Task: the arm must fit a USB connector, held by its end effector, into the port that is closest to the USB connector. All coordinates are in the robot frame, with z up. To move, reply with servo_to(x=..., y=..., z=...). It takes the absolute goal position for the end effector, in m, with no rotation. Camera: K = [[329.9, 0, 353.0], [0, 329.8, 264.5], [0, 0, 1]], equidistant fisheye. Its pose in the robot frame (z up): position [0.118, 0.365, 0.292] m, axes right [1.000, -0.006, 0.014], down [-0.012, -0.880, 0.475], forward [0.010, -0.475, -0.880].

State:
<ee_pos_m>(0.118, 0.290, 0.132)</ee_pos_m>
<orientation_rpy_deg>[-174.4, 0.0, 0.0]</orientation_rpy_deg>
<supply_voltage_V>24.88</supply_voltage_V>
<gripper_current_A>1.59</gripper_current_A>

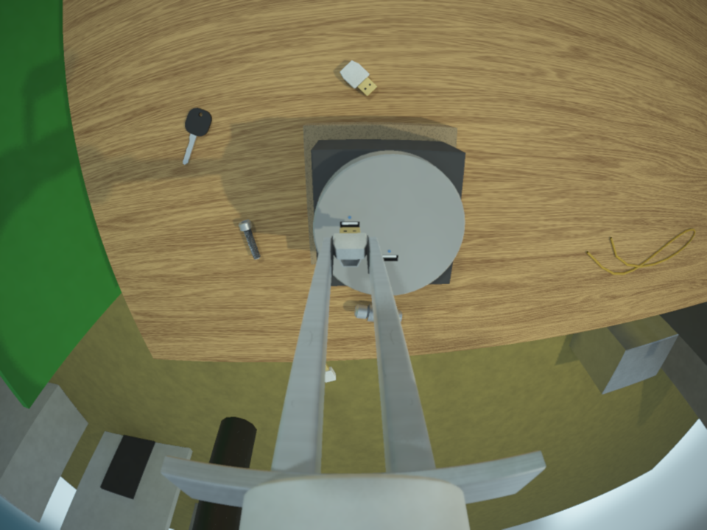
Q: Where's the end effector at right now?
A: (0.118, 0.290, 0.132)
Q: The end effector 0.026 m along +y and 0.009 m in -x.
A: servo_to(x=0.109, y=0.316, z=0.132)
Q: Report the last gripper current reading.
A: 1.59 A
